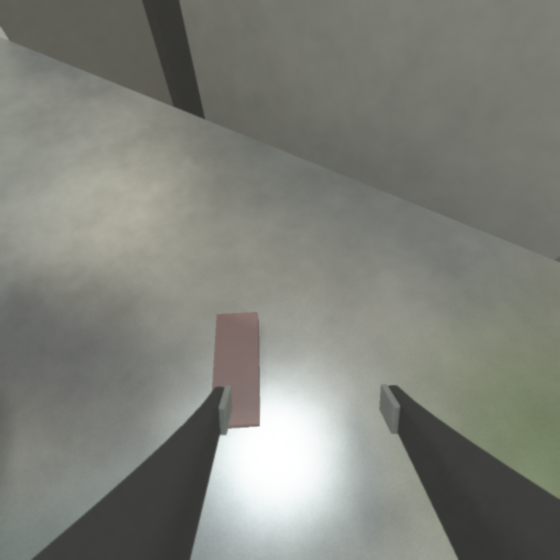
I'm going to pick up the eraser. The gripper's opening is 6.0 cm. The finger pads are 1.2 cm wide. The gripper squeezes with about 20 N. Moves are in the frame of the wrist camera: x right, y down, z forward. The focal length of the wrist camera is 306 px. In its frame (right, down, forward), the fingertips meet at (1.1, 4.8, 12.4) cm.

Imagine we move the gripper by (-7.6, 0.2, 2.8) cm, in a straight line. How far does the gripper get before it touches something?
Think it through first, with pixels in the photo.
Path of the gripper's tip: (305, 397) to (148, 379)
Height above the table: 3.2 cm to 0.8 cm
After 5.5 cm, a finger hits the eraser at (258, 394).
Answer: About 5.5 cm

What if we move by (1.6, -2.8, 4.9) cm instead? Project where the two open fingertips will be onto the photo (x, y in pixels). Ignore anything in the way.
(273, 314) and (378, 313)

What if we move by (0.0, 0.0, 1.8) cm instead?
(238, 383) and (366, 381)

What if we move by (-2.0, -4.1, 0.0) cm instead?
(184, 296) and (331, 294)
